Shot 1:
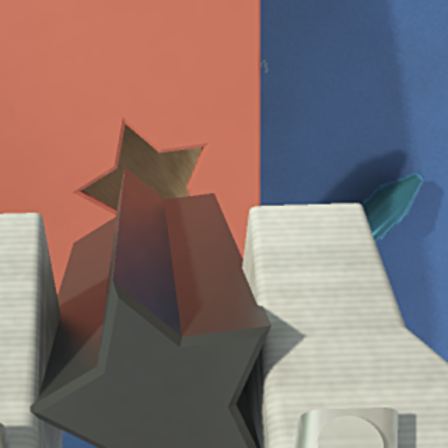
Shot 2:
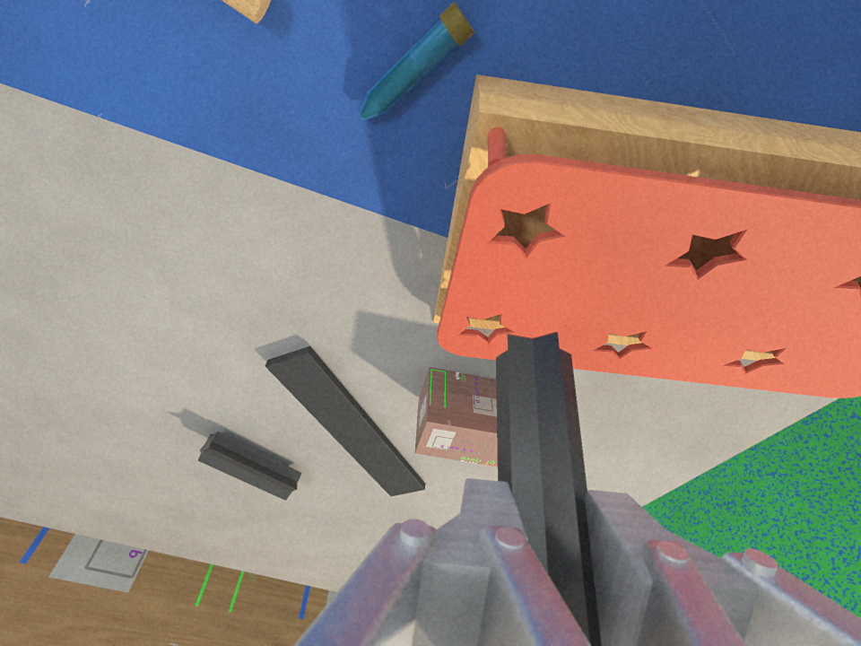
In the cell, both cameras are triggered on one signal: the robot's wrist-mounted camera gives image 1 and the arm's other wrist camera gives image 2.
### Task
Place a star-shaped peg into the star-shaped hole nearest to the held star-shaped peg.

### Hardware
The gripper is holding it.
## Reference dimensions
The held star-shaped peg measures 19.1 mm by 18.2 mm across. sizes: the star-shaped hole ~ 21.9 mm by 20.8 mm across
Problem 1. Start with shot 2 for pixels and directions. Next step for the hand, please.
It's lined up and straight, so guide it straight in.
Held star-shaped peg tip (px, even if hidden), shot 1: [151, 239]
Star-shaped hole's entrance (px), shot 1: [148, 189]
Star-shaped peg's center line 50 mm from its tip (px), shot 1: [157, 358]
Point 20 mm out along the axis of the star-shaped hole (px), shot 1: [150, 210]
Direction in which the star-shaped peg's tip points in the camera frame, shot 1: [-0.02, -0.28, 0.96]
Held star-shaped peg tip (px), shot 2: [532, 347]
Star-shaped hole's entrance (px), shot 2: [524, 230]
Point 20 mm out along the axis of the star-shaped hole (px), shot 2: [528, 283]
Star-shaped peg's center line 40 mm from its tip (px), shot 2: [543, 516]
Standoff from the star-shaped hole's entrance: 41 mm
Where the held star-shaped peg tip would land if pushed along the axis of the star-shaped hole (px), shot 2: [525, 230]
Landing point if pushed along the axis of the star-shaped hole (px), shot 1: [148, 190]
